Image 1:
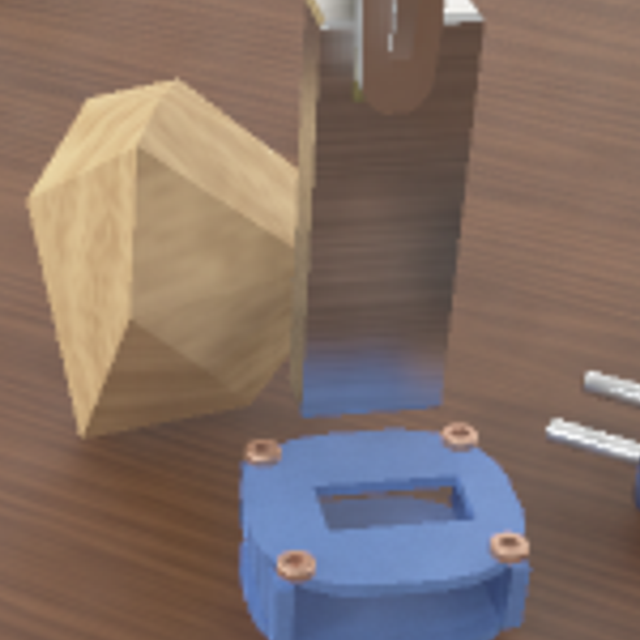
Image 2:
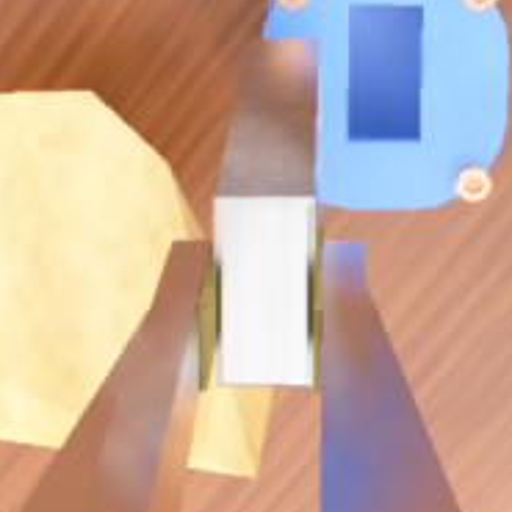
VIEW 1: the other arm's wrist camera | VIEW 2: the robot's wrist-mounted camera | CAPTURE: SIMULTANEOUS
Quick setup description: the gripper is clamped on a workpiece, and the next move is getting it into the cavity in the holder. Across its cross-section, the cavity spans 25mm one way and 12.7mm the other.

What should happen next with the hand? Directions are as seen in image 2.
Move the workpiece 17 mm right and 2 mm toward the camera. Then guide it straight in.

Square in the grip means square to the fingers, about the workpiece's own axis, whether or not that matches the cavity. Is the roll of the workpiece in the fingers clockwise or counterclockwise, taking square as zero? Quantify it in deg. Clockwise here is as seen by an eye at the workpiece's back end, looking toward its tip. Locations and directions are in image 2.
0.0°
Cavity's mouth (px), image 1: (394, 502)
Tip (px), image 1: (363, 397)
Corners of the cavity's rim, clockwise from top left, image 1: (313, 486), (457, 475), (477, 519), (328, 531)
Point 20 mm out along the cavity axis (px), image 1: (404, 399)
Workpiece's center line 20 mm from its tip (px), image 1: (372, 290)
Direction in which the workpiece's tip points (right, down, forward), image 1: [-0.01, 0.73, 0.68]
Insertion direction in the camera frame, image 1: [-0.01, 0.73, 0.68]
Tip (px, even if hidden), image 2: (284, 105)
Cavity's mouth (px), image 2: (384, 74)
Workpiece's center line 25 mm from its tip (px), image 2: (278, 163)
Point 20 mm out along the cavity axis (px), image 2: (390, 114)
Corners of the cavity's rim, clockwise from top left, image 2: (348, 4), (423, 5), (420, 142), (347, 142)
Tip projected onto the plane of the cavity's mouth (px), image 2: (287, 86)
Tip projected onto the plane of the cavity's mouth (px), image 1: (359, 446)

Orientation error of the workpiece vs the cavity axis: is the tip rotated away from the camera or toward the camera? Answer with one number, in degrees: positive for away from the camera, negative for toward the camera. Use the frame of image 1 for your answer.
0.0

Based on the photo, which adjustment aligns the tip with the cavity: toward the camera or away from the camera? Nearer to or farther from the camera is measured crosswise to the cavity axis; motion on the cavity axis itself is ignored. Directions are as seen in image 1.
Toward

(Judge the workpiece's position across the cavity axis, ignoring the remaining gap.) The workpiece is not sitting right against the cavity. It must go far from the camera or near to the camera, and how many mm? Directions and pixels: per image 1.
Near to the camera, by 16 mm.

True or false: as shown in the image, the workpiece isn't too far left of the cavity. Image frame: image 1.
False
